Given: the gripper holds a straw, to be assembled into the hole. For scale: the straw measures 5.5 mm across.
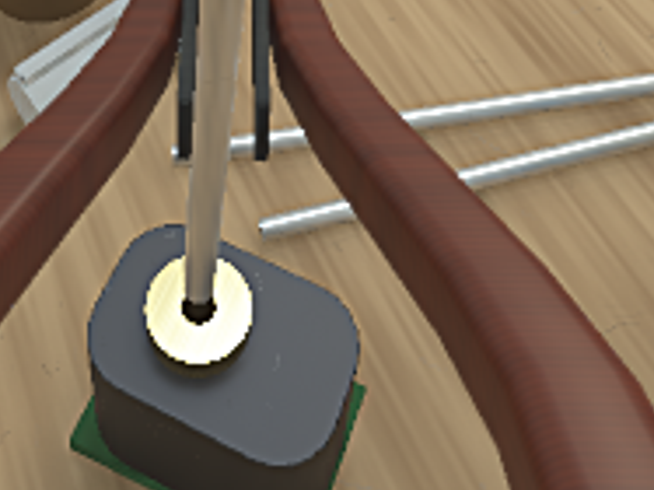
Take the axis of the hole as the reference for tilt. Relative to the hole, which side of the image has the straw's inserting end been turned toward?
Left
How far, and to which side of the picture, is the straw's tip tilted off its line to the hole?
2° to the left
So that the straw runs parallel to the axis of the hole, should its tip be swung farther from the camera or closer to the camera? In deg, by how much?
7° closer
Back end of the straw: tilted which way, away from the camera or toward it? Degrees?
Toward the camera, 7°
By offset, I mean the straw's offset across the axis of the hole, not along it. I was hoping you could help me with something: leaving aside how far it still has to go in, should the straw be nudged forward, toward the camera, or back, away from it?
back
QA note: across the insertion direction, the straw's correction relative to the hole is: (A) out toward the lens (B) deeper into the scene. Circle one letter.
B
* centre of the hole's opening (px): [198, 306]
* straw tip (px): [198, 286]
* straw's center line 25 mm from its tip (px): [203, 229]
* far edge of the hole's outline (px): [198, 288]
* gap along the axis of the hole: 0.027 m
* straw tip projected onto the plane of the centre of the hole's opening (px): [198, 357]
